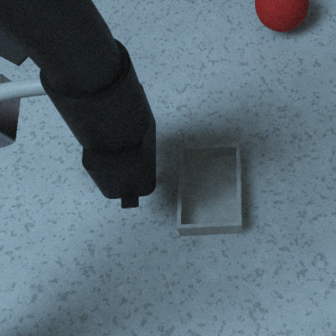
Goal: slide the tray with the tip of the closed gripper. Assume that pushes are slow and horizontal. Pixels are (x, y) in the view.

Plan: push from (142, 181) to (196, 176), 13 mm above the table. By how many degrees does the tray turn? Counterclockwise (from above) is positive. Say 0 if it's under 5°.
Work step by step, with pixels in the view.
In the view, it goes mostly right.
The center of mass is at (210, 190).
The push's line passes above the center of mass.
Pushing right, above the center of mass, turns it clockwise.
Answer: -10
